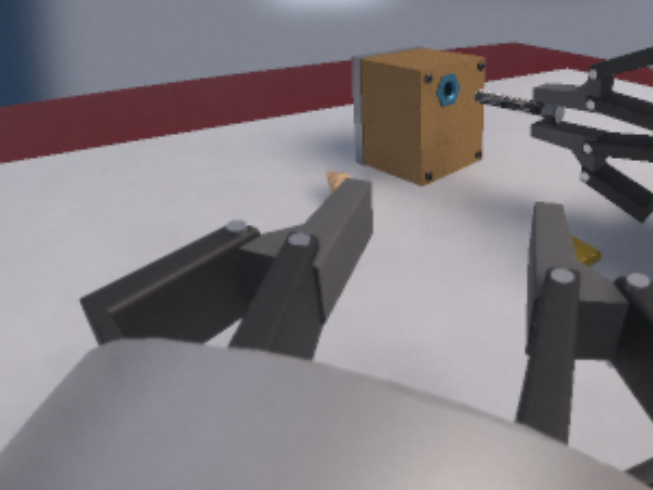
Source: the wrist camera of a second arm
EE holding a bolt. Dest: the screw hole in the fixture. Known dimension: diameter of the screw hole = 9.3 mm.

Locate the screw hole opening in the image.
(449, 90)
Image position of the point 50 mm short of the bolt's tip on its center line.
(552, 111)
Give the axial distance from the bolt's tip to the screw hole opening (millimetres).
22 mm
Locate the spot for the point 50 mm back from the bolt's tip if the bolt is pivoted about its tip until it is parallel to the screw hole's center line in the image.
(552, 111)
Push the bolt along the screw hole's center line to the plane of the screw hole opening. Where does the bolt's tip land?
(450, 90)
